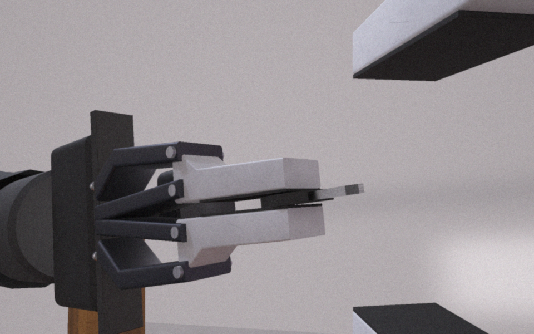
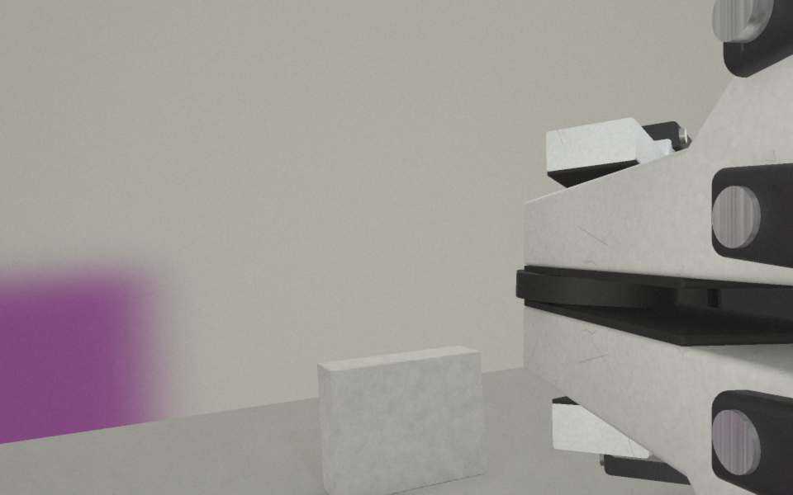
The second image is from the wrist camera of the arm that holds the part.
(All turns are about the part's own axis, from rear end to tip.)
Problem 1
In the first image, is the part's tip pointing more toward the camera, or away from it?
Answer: toward
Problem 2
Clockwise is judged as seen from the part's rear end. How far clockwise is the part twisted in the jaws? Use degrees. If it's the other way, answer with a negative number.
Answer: 2
